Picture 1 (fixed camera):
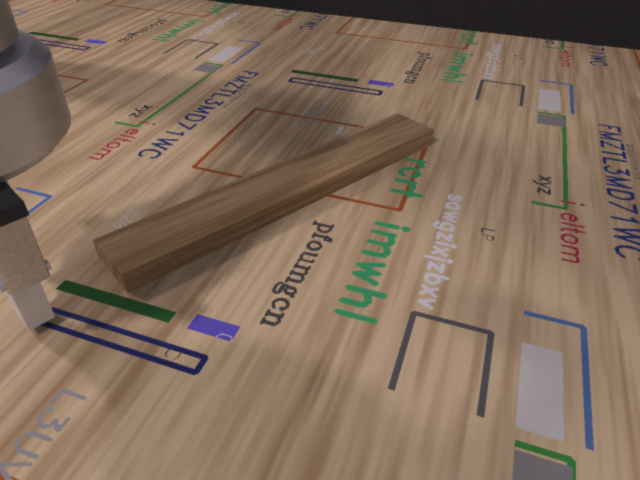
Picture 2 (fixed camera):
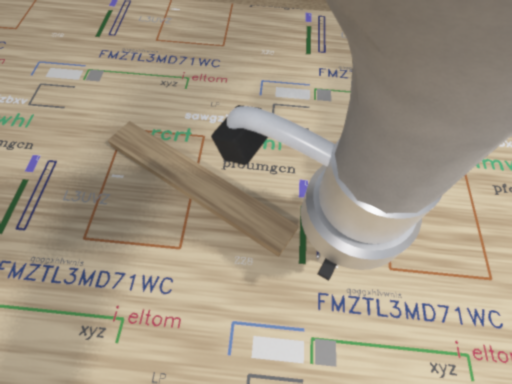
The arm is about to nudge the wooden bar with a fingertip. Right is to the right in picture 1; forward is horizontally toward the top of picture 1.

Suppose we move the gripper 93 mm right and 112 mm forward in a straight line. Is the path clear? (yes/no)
no
